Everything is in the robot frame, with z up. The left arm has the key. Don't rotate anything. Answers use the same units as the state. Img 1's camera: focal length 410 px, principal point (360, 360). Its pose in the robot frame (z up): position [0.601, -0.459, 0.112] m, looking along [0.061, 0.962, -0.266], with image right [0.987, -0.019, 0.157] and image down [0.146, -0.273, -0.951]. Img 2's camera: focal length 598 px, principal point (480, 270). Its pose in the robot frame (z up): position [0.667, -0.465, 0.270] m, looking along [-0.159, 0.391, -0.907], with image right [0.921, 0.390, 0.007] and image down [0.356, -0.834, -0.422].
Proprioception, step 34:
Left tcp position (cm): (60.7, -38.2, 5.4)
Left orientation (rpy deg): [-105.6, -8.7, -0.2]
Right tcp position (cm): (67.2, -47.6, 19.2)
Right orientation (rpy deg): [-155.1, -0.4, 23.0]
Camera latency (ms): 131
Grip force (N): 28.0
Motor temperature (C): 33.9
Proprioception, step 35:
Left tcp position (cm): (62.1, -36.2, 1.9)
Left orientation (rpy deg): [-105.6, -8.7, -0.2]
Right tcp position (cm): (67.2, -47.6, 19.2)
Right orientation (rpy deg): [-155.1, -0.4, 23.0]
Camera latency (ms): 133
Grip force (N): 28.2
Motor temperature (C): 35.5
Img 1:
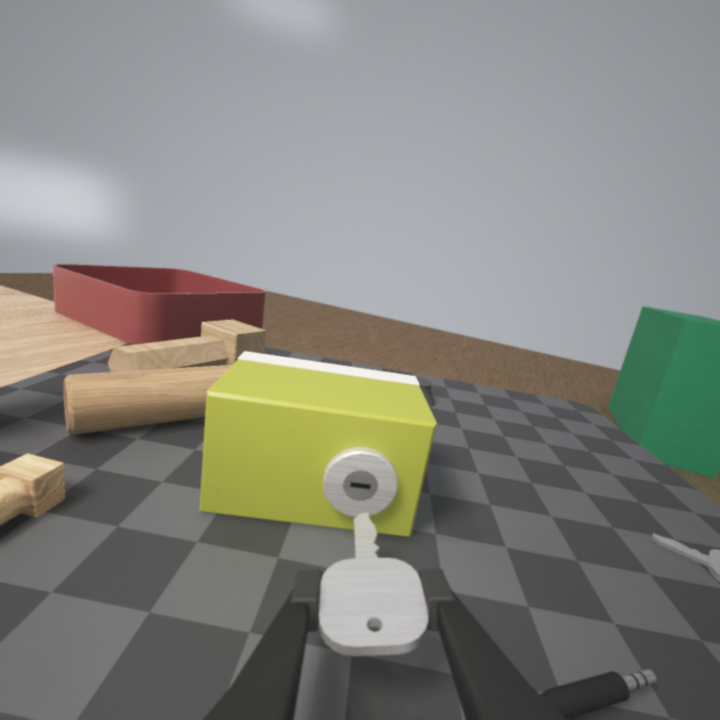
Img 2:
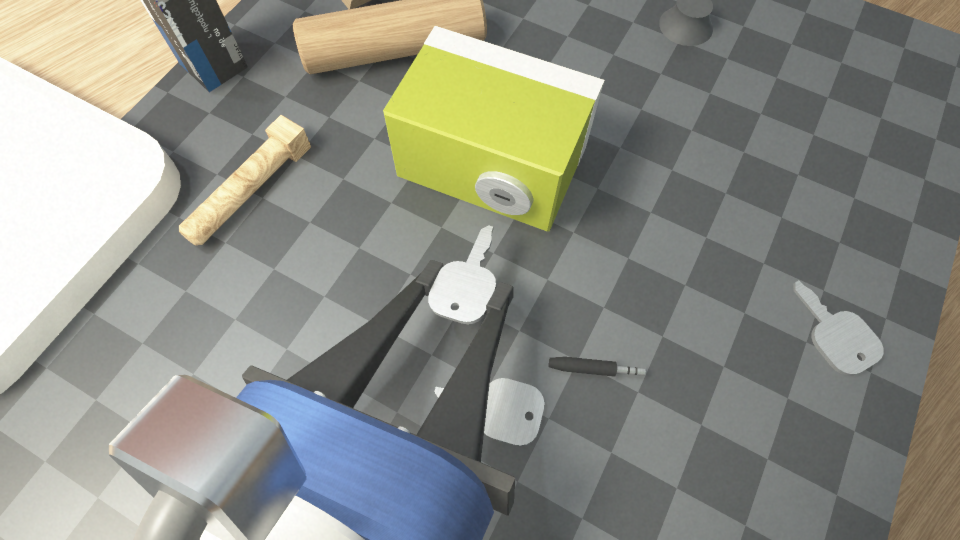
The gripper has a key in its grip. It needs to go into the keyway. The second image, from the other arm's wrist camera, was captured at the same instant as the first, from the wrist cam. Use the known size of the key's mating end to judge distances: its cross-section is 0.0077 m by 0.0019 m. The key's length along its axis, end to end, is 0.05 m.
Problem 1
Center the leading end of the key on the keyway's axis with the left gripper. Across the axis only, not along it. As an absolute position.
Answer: (62.0, -36.2, 2.0)
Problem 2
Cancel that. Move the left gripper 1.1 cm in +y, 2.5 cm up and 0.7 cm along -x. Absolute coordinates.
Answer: (61.4, -35.1, 4.4)
